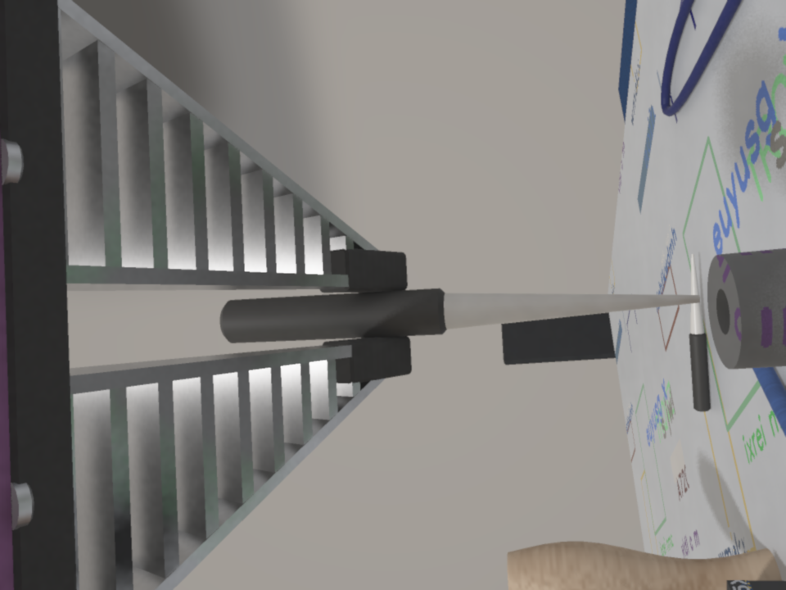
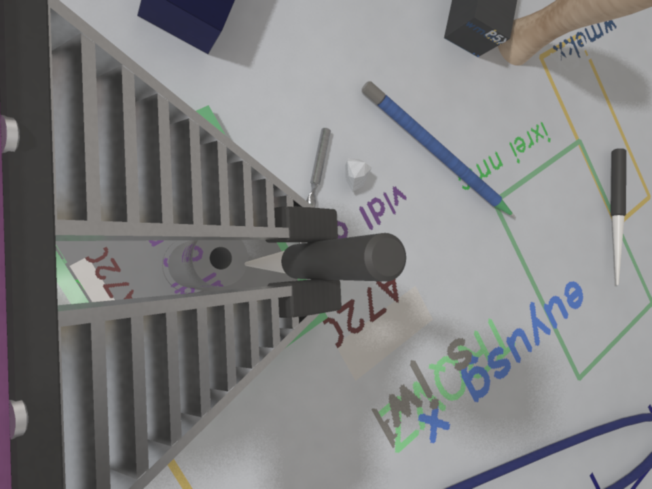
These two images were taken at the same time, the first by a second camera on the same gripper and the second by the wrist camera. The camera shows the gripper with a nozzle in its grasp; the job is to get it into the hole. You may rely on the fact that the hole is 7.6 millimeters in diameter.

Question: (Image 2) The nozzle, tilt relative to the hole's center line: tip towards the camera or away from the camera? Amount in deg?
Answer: away, 1.4 degrees

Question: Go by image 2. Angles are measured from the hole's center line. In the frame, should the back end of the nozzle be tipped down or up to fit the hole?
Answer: up

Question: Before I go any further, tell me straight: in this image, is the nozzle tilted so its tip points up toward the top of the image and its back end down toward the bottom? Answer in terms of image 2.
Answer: Yes

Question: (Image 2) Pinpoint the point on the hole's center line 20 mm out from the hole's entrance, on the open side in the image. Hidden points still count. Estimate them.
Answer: (238, 254)

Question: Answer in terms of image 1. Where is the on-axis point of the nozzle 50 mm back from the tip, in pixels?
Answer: (421, 312)

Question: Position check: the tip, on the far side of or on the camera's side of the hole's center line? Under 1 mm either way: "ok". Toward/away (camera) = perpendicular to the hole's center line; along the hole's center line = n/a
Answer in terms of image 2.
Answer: far side

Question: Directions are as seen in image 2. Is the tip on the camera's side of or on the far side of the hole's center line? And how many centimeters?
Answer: far side, 0.79 cm

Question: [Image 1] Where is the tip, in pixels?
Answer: (699, 298)

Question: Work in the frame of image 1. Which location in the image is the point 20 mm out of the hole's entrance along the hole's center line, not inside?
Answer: (596, 321)

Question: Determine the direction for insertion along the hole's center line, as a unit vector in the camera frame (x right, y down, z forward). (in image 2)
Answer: [-0.43, 0.08, 0.90]

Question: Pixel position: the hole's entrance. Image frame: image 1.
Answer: (722, 311)

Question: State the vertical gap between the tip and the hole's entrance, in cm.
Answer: 0.16 cm

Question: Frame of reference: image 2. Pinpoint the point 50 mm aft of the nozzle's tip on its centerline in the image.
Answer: (303, 261)

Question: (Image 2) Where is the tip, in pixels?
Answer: (246, 263)

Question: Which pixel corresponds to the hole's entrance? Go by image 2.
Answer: (220, 258)

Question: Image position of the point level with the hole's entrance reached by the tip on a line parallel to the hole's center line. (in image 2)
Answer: (245, 264)

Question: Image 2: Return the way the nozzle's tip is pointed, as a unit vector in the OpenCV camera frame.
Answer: [-0.41, 0.05, 0.91]

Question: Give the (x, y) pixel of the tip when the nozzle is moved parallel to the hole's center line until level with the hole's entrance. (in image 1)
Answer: (708, 298)
